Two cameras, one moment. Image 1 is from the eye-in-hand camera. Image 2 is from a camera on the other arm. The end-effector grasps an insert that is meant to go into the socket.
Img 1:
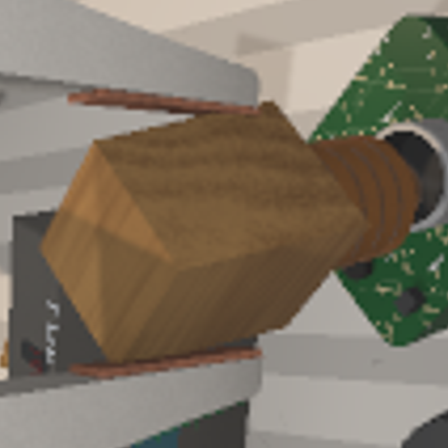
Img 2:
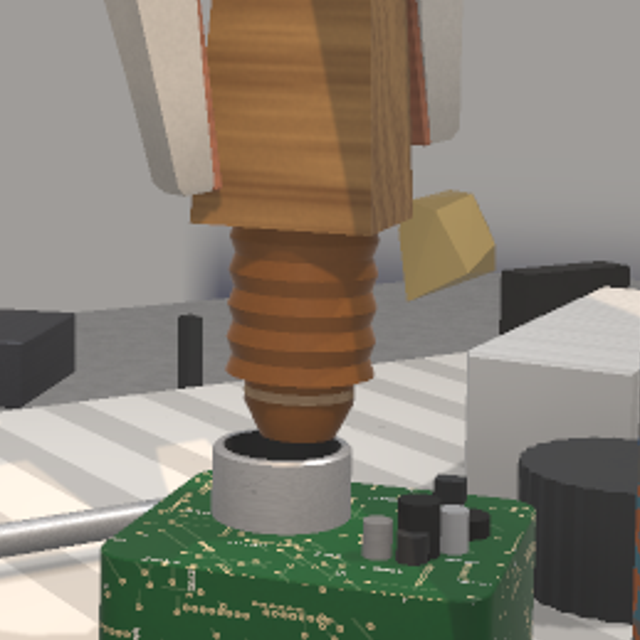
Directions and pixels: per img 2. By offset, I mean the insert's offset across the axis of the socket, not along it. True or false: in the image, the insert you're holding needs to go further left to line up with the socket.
True

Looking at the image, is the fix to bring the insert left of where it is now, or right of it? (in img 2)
The fix is to bring it left.
